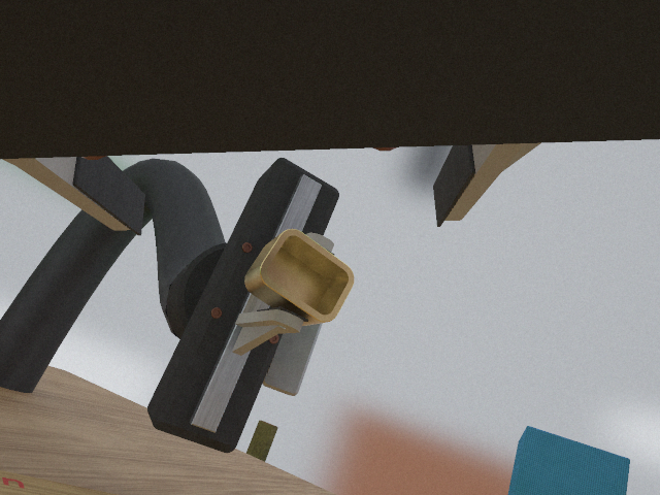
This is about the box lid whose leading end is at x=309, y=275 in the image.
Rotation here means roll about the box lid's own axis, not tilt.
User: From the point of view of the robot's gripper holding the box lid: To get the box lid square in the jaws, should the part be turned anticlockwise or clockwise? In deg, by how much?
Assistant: clockwise, 9°
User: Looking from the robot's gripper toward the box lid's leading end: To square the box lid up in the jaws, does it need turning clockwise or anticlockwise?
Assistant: clockwise
